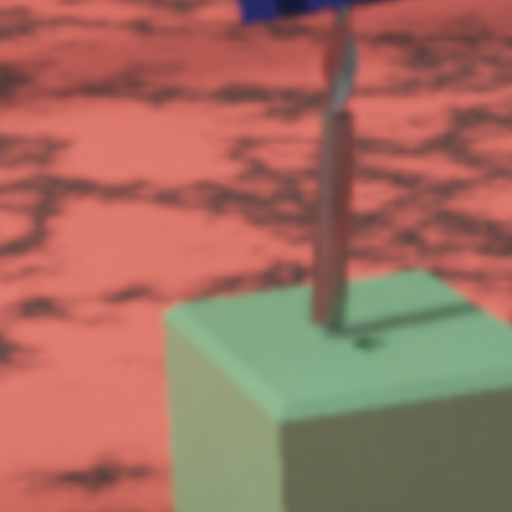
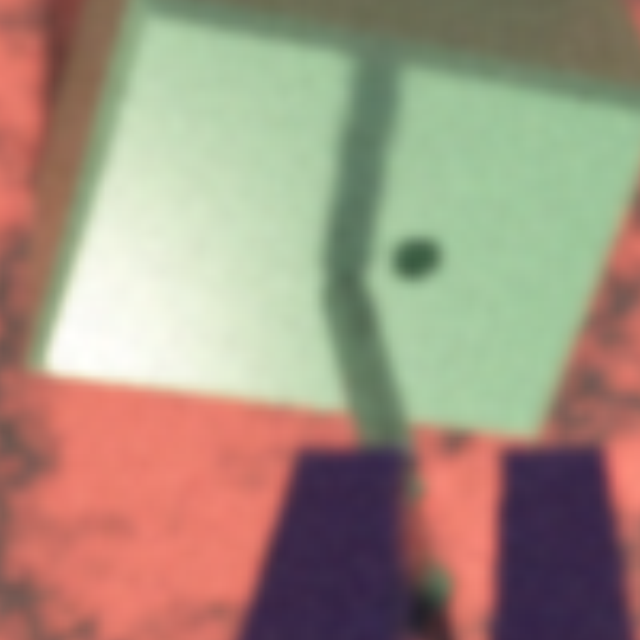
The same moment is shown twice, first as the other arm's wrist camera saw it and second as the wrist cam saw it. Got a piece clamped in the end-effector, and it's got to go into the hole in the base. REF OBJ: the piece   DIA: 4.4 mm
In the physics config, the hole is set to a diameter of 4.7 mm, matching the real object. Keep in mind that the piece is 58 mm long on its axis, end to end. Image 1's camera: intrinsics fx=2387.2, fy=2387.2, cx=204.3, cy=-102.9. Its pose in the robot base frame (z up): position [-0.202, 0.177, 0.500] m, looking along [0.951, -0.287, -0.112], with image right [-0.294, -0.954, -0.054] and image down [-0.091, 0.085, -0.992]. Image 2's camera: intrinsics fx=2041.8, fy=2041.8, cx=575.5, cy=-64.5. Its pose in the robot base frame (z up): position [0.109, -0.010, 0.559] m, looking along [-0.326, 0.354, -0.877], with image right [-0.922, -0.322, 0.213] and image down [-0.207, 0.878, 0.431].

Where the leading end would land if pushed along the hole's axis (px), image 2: x=342, y=283
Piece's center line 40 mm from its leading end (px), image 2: x=426, y=588
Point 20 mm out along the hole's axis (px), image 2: x=453, y=406
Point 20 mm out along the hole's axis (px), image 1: x=364, y=180
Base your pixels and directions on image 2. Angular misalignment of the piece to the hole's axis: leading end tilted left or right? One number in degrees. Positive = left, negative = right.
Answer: +2
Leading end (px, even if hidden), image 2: x=344, y=292
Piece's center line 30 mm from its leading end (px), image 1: x=339, y=79
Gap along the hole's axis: 1 mm
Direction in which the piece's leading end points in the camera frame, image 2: [-0.24, -0.33, 0.91]
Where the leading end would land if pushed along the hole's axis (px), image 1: x=328, y=335
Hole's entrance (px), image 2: x=416, y=258
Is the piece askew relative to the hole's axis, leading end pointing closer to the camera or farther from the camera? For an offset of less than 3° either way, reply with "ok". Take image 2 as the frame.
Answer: Farther
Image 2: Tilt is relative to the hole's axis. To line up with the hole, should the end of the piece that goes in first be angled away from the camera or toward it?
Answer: toward
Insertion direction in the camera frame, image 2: [-0.21, -0.43, 0.88]
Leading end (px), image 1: x=327, y=323
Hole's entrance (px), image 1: x=372, y=343
